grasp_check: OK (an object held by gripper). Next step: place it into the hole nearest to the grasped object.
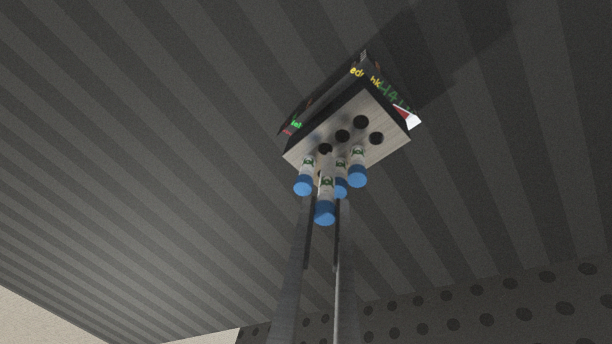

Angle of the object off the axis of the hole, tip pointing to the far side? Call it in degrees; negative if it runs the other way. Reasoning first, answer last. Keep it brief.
If it were straight, the object would be seen about 33° from end-on
It's seen about 38° from end-on
Its tail end leans 38 - 33 = 5° to the far side, so its tip points to the near side
Answer: -5
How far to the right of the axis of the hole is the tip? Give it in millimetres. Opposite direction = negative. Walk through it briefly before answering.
Tip at (329, 153), hole at (325, 149)
Gap along the axis ≈ 4.2 mm
Pushed straight in, it lands at (329, 149)
Its miss has a component of 4.7 px right
Scale that way ≈ 1.59 px/mm
Offset = 4.7 / 1.59 = 3.0 mm
Answer: 3.0
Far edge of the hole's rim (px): (324, 155)
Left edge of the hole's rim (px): (317, 147)
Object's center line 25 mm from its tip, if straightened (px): (325, 178)
